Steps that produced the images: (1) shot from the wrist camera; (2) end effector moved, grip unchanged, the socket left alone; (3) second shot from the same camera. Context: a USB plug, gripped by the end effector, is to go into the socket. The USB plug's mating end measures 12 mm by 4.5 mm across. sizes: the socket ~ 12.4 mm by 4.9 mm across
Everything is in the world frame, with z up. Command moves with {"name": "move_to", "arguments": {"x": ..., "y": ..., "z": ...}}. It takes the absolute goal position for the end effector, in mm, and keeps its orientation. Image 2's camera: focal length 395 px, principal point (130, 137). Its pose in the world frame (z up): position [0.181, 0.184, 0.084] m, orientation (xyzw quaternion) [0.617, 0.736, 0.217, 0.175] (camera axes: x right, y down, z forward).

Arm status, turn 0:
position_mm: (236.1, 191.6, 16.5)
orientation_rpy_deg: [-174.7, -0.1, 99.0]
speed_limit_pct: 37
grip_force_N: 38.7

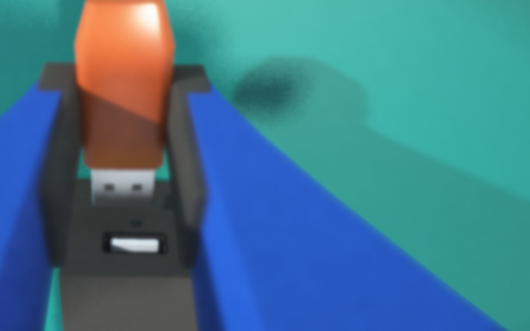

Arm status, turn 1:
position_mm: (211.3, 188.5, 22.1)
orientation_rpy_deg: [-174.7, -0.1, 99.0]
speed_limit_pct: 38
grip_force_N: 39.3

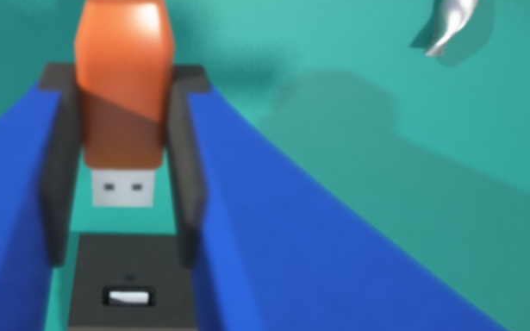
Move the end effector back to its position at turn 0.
{"name": "move_to", "arguments": {"x": 236.1, "y": 191.6, "z": 16.5}}

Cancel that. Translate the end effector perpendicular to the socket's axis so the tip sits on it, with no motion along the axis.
{"name": "move_to", "arguments": {"x": 211.0, "y": 190.9, "z": 21.3}}
